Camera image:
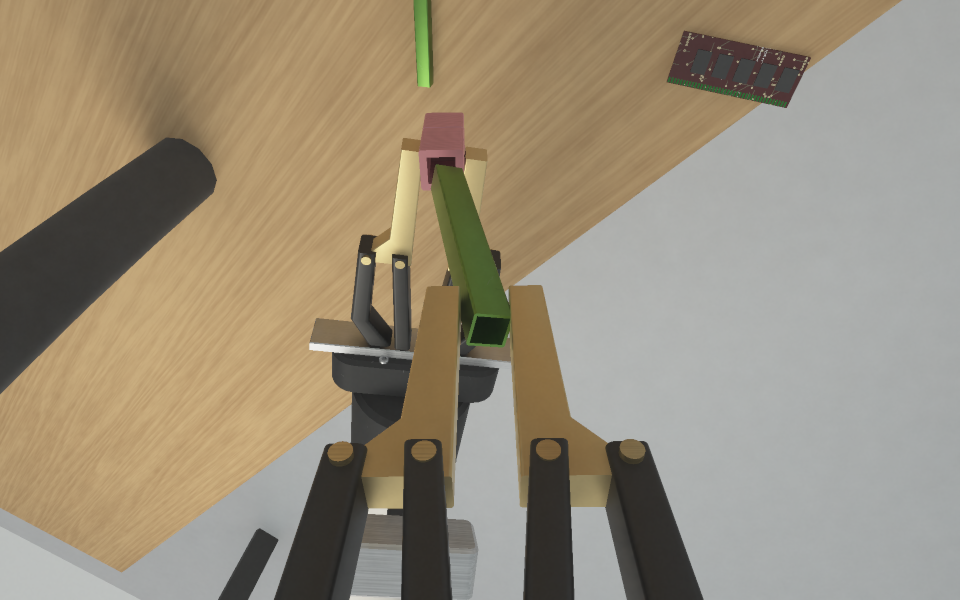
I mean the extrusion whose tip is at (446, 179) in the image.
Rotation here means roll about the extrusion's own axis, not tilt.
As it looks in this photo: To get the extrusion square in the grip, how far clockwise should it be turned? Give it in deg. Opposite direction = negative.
-14

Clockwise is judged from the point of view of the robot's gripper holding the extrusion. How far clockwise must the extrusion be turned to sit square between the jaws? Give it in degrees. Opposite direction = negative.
-14

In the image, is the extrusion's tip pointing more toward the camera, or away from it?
Away
